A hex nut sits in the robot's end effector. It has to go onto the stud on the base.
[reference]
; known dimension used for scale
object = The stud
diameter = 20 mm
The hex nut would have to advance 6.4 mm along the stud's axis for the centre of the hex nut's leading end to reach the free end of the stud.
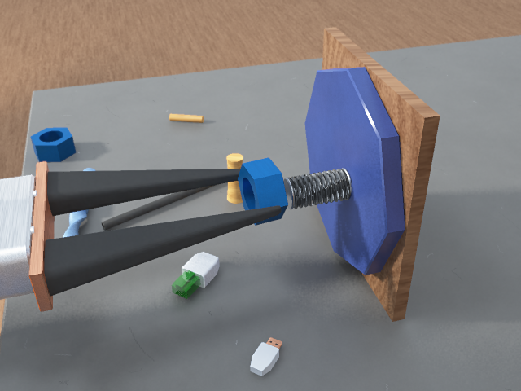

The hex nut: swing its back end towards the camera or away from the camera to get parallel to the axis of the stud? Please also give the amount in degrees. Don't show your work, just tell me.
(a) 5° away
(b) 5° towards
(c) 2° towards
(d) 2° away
a
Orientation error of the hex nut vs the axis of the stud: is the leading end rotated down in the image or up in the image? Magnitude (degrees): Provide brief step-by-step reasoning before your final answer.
Leading end at (275, 188)
10 mm back along its center line: (259, 192)
If it were straight, that would be at (259, 190)
The difference has a component of 1.2 px down in the image
At about 1.71 px/mm, that's 1.2 / 1.71 = 0.7 mm
Its back end leans asin(0.7 / 10) = 4° that way, so its leading end points up in the image
So: 4° up
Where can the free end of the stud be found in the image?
(287, 193)
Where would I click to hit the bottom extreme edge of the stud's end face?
(289, 208)
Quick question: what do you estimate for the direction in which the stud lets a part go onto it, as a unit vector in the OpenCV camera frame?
[0.96, -0.16, 0.22]
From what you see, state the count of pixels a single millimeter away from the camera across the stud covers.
0.4
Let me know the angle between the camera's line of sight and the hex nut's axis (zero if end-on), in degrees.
71
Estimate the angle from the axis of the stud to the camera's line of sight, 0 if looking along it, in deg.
75
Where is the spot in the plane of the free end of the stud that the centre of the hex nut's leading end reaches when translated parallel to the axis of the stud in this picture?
(286, 186)
